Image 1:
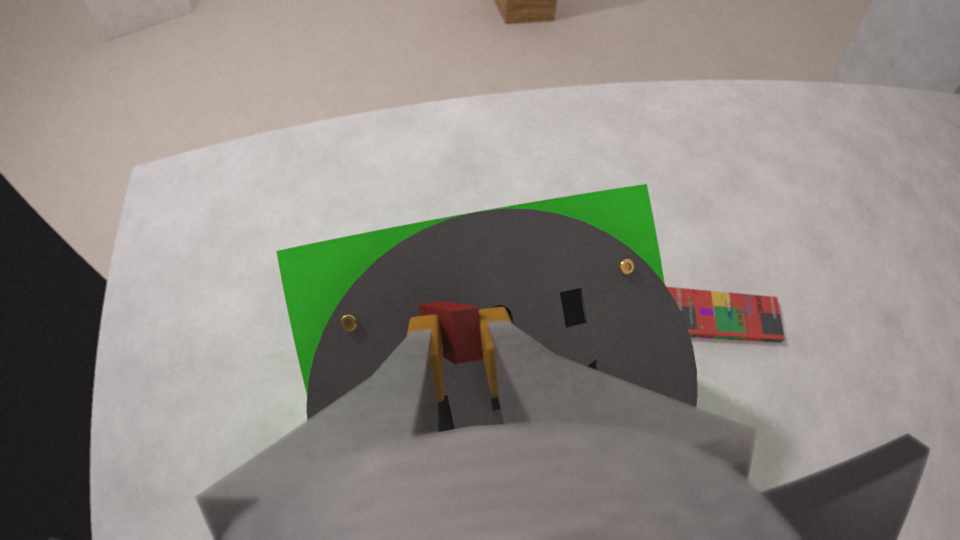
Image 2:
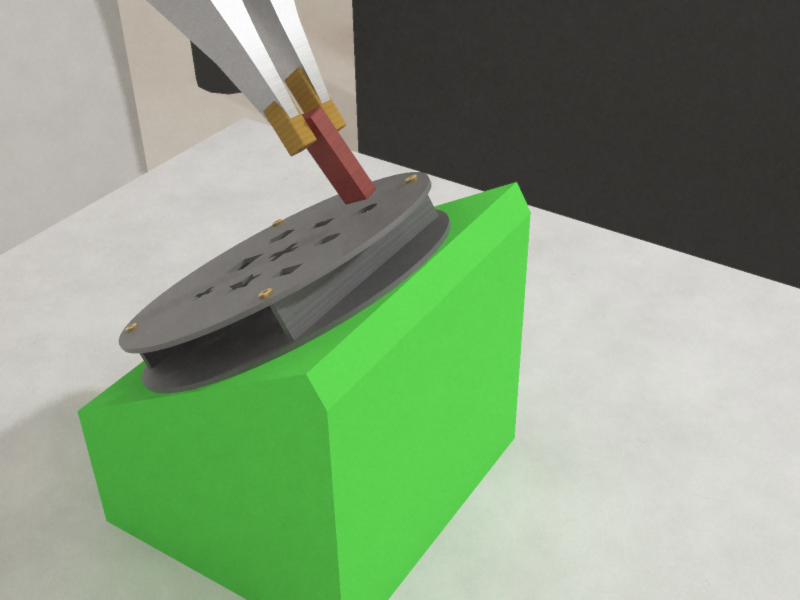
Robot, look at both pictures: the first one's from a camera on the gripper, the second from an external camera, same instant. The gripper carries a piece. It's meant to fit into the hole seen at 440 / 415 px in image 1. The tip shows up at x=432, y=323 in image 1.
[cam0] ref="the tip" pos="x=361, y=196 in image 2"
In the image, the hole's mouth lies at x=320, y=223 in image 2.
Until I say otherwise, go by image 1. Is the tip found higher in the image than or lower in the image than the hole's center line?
Higher
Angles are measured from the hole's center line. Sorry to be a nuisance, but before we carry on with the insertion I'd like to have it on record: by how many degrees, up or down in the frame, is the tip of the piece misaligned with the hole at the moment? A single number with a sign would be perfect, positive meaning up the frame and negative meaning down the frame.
-2.1°
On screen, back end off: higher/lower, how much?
Higher, 2.1°
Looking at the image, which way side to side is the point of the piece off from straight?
Left
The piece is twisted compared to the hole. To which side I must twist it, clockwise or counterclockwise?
Counterclockwise
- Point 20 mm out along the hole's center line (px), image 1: x=443, y=431
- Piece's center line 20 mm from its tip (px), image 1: x=444, y=327
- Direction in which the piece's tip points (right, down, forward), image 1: [-0.29, 0.02, 0.96]
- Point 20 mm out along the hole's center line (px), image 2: x=302, y=190
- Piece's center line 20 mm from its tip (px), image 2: x=338, y=164
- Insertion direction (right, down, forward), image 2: [0.44, 0.85, 0.27]
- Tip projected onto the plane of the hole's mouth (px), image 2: x=368, y=211
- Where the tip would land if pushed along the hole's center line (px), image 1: x=431, y=321
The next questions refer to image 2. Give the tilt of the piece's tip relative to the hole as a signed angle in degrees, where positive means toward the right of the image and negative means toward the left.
+7.1°
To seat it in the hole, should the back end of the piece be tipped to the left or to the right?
right
